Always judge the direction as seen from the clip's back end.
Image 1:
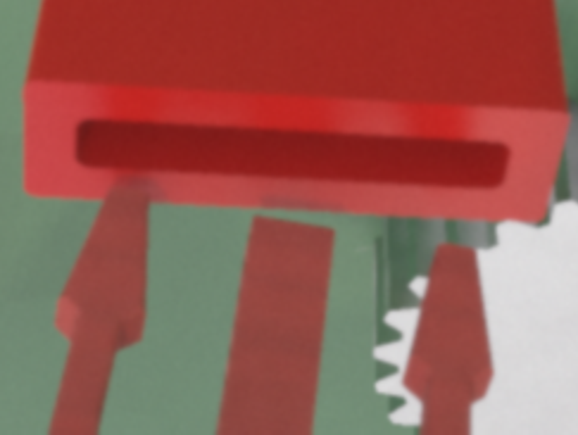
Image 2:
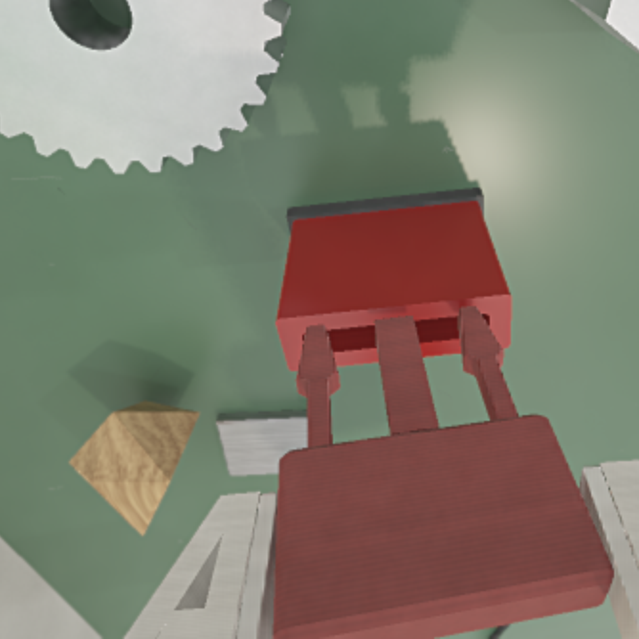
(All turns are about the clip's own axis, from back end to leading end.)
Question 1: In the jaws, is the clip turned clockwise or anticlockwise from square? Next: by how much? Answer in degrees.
Clockwise, 4°
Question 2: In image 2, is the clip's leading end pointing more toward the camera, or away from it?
Away
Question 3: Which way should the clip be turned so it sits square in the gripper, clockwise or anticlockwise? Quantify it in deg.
Anticlockwise, 4°
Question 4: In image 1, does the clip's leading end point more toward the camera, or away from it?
Away
